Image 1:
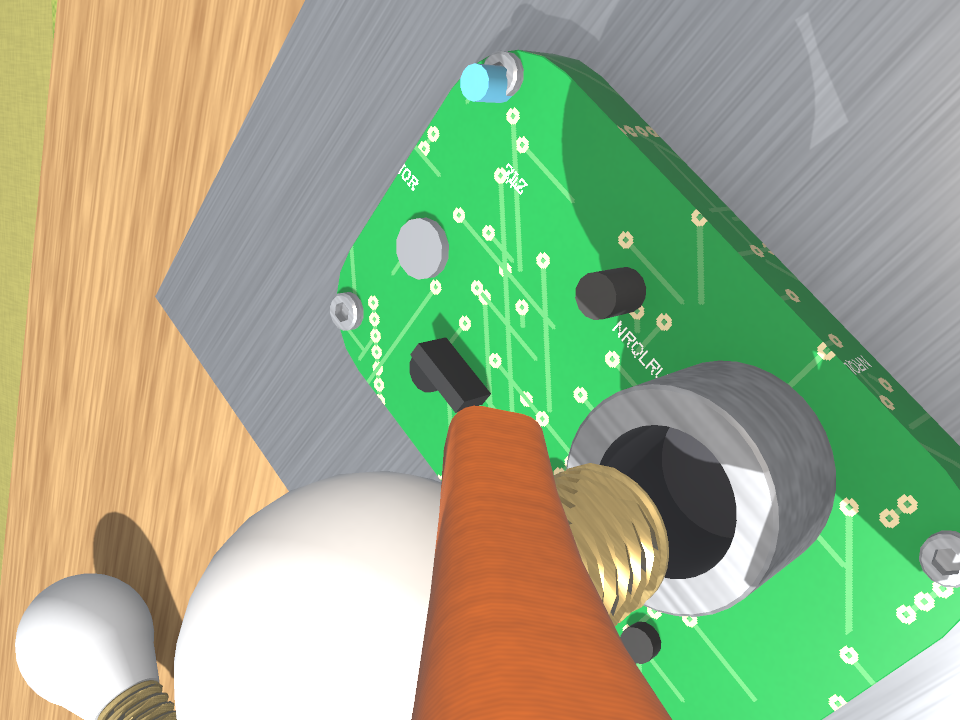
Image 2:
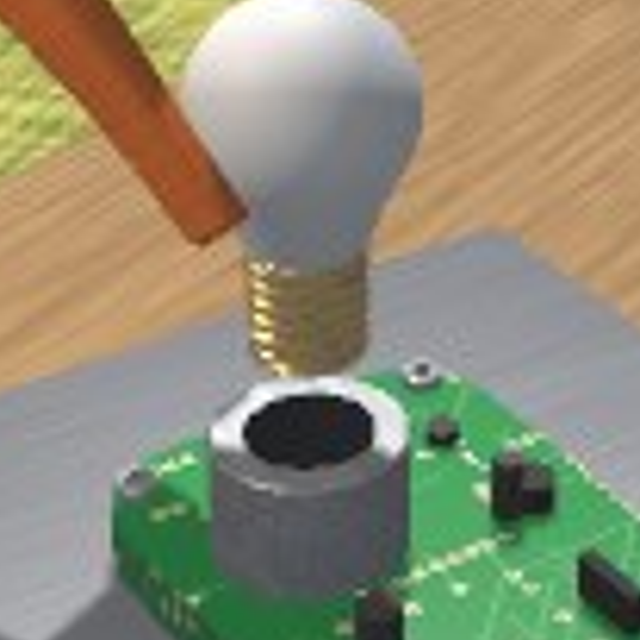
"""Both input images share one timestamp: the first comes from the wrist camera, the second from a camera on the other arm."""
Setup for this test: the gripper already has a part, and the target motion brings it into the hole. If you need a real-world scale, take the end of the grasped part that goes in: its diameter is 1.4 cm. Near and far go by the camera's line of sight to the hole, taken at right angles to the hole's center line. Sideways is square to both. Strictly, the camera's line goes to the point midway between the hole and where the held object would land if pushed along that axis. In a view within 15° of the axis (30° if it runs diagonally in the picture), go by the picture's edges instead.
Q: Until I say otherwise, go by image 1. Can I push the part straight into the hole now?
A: Yes. It's lined up and straight, so push it straight in.
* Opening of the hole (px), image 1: [662, 502]
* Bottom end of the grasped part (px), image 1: [603, 536]
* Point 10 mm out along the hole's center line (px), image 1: [609, 531]
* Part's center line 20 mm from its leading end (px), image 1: [466, 613]
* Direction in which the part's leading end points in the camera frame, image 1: [0.61, -0.16, 0.78]
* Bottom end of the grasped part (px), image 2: [309, 348]
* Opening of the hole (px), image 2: [309, 430]
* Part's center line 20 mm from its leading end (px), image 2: [305, 191]
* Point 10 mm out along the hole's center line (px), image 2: [308, 355]
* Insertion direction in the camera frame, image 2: [-0.06, 0.91, 0.41]
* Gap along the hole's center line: 0.0108 m
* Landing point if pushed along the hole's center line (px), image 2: [311, 429]
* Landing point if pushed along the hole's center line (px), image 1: [662, 504]
